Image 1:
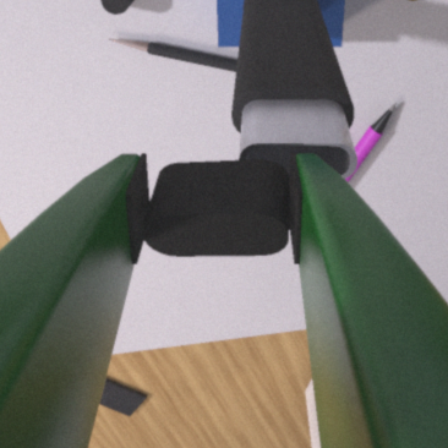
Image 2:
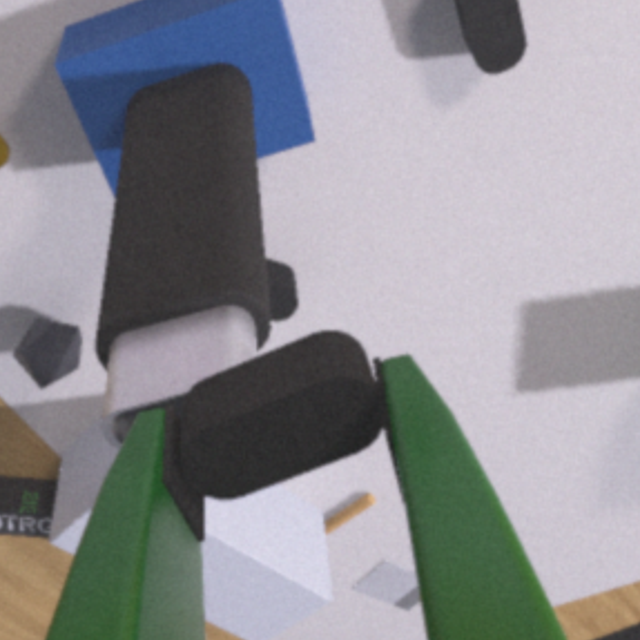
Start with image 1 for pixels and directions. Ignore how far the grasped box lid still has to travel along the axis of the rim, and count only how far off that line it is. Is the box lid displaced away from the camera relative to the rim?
Yes

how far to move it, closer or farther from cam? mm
closer, 4 mm

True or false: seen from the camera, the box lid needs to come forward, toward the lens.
True

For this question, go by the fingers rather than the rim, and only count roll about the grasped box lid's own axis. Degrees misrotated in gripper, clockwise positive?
-8.3°

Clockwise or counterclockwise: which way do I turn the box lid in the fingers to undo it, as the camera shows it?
clockwise

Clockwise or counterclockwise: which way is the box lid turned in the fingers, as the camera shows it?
counterclockwise

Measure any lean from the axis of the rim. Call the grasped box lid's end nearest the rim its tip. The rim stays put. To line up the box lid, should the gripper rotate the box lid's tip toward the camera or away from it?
Rotate the tip 10.4° away from the camera.

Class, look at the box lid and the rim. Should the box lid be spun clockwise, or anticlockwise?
clockwise

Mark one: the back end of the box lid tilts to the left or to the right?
left

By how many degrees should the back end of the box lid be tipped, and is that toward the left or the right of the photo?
3.5°, toward the right.

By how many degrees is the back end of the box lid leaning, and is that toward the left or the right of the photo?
3.5°, toward the left.

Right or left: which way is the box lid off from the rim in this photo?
It's off to the left.

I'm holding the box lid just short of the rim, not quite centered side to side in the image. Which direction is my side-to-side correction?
Rightward.
